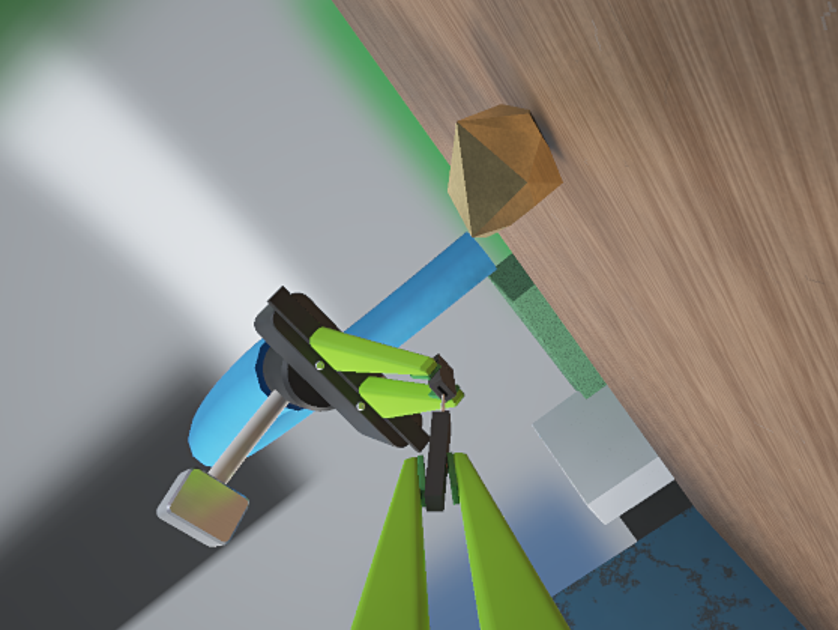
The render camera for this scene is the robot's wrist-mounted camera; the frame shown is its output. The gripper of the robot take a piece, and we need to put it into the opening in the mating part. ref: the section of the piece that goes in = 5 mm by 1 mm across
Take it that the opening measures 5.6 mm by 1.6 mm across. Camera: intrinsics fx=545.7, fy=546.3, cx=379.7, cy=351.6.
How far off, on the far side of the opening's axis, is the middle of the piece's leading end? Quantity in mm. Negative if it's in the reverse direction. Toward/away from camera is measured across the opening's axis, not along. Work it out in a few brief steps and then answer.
Tip at (443, 399), opening at (442, 391)
Gap along the axis ≈ 4.2 mm
Pushed straight in, it lands at (443, 394)
Its miss has a component of 3.2 px to the far side
Scale that way ≈ 2.29 px/mm
Offset = 3.2 / 2.29 = 1.4 mm
=> 1.4
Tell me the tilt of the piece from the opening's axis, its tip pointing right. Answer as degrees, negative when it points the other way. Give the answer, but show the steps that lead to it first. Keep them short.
Tip at (443, 399)
50 mm back along its center line: (436, 481)
If it were straight, that would be at (451, 484)
The difference has a component of 14.5 px left
At about 3.41 px/mm, that's 14.5 / 3.41 = 4.3 mm
Its tail end leans asin(4.3 / 50) = 5° that way, so its tip points right
=> 5
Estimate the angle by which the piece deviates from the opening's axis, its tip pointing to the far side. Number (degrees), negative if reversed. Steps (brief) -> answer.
If it were straight, the piece would be seen about 30° from end-on
It's seen about 29° from end-on
Its tail end leans 30 - 29 = 1° to the near side, so its tip points to the far side
=> 1
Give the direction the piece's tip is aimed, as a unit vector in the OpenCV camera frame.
[0.15, -0.40, 0.90]
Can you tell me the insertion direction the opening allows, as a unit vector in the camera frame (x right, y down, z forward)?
[0.06, -0.42, 0.91]
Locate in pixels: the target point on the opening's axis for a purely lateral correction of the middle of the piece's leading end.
(443, 396)
